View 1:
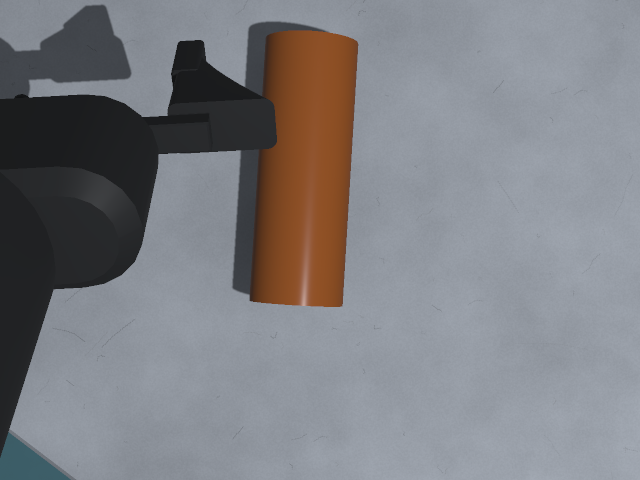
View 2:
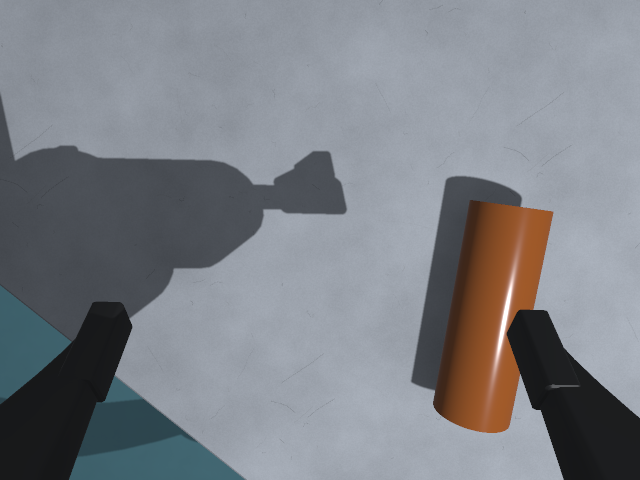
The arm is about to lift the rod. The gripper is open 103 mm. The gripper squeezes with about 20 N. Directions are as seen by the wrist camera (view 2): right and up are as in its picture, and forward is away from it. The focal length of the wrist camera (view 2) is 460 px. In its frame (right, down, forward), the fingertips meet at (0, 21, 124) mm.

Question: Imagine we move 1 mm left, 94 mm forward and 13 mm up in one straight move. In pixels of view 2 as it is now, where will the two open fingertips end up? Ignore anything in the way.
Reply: (210, 255) and (427, 260)

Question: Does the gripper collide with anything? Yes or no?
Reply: No
